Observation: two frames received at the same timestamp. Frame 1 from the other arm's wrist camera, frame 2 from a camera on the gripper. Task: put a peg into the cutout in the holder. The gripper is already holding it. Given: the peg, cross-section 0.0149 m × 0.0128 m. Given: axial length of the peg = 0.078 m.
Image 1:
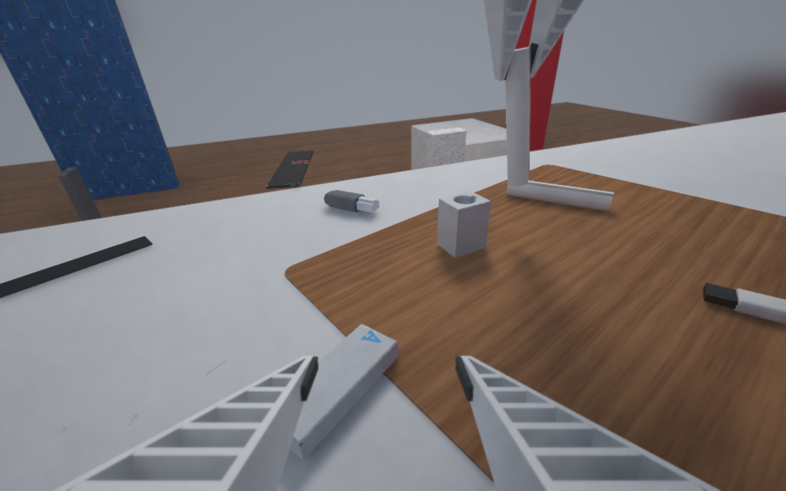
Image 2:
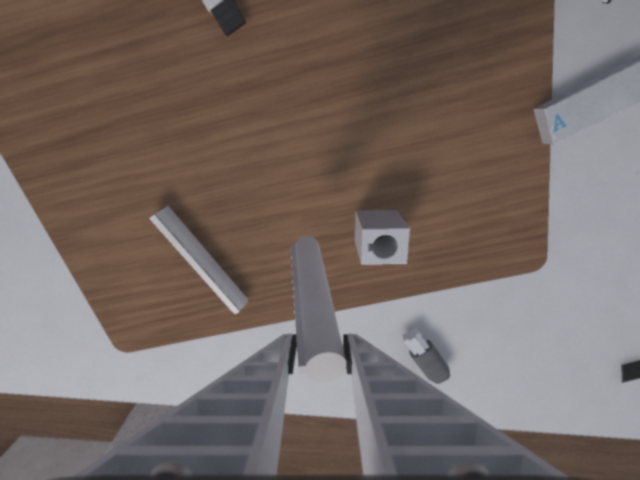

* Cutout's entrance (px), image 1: (464,199)
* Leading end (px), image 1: (517,182)
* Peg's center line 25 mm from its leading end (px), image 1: (517,145)
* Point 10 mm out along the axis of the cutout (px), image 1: (465,184)
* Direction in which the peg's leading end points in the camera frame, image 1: [0.18, 0.86, 0.47]
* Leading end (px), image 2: (306,247)
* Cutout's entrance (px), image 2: (385,246)
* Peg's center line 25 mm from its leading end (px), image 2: (311,273)
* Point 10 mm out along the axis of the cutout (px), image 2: (388,254)
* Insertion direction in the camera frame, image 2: [0.00, -0.37, 0.93]
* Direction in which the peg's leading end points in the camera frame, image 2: [-0.11, -0.45, 0.89]
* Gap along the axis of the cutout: 0.0034 m
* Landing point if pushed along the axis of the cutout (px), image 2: (307,244)
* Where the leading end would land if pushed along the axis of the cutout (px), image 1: (517,187)
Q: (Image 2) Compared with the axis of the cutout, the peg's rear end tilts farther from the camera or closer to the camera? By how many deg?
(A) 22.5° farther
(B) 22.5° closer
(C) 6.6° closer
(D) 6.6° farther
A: D
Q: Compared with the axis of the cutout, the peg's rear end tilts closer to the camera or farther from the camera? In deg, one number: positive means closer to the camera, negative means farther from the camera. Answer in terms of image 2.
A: -6.6
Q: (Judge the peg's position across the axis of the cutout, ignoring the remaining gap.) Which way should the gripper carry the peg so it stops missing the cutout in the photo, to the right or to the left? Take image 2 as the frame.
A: It should carry it to the right.
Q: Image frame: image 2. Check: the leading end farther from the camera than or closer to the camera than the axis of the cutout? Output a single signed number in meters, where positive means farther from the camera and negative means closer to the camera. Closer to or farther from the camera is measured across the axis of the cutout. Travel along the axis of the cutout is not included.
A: -0.0098
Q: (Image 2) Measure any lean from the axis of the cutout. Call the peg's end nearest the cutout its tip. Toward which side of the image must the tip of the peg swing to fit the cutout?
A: Right
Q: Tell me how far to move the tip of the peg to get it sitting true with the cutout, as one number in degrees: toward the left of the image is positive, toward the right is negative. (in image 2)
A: -5.2°
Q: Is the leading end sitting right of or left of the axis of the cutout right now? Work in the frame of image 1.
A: Right
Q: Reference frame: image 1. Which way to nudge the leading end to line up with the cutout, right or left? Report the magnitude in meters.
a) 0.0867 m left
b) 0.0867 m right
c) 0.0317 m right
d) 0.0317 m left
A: d
